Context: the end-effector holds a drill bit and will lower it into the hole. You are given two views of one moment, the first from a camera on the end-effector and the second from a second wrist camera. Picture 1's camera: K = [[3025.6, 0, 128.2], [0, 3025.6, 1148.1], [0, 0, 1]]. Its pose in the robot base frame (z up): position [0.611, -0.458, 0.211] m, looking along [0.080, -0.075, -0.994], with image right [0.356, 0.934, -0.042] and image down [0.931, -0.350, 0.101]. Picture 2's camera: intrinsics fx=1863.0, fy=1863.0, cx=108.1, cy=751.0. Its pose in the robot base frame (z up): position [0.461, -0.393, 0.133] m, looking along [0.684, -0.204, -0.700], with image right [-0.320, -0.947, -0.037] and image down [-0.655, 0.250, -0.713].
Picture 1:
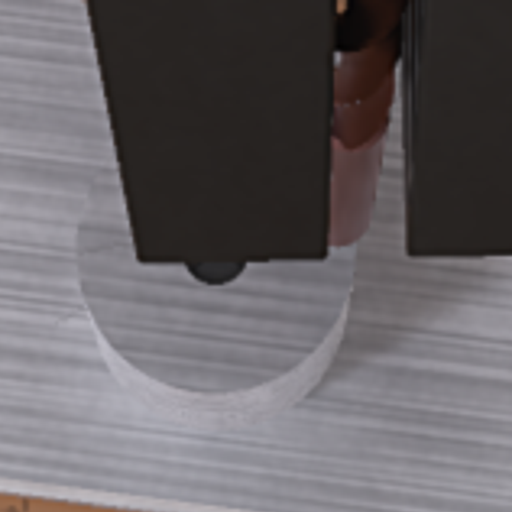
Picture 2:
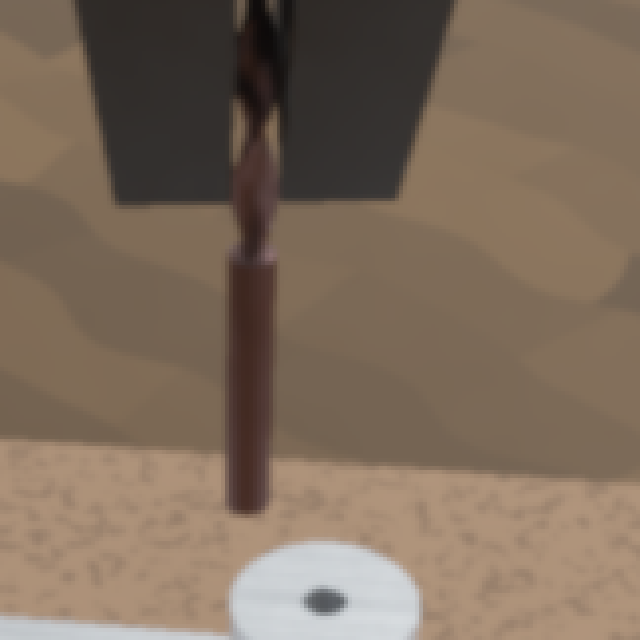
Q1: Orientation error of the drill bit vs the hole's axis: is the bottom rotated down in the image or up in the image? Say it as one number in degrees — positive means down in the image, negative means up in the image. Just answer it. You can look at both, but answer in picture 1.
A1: 0
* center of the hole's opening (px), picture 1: [215, 250]
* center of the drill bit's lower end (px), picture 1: [338, 214]
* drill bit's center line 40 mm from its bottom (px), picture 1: [363, 23]
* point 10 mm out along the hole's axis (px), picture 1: [213, 216]
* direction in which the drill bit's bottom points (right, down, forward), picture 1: [0.04, -0.10, 0.99]
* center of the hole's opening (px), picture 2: [324, 601]
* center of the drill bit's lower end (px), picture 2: [247, 505]
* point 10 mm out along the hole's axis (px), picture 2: [329, 511]
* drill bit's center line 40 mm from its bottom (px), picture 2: [255, 48]
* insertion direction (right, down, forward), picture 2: [0.04, 0.71, 0.70]
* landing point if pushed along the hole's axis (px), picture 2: [245, 601]
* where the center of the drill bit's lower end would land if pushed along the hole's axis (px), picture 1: [333, 250]
